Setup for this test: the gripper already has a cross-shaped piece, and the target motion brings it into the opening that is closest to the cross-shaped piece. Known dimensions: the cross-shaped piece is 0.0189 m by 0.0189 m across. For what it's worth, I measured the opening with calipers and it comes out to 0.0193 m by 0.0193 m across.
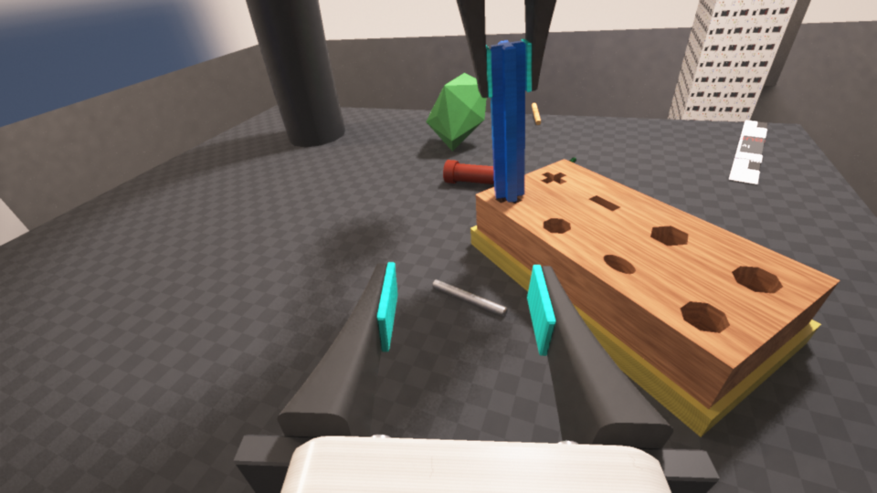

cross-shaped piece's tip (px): [509, 195]
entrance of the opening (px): [509, 196]
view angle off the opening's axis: 59°
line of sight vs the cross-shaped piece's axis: 60°
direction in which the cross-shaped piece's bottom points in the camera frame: [0.13, 0.80, 0.59]
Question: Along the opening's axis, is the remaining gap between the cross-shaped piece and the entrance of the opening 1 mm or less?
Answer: yes
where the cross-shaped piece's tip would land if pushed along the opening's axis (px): [509, 196]
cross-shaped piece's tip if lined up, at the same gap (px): [509, 195]
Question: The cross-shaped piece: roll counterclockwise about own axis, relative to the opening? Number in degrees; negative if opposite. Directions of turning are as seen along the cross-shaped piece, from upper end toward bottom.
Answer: -28
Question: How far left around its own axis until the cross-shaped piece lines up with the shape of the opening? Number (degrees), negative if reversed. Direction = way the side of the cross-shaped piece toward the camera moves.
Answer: -28
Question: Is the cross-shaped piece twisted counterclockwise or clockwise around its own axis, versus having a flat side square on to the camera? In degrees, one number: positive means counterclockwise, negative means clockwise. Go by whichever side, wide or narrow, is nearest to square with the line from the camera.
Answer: 11
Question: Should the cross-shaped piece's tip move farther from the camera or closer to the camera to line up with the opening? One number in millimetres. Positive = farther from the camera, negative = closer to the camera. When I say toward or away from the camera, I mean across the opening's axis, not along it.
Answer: -0.1
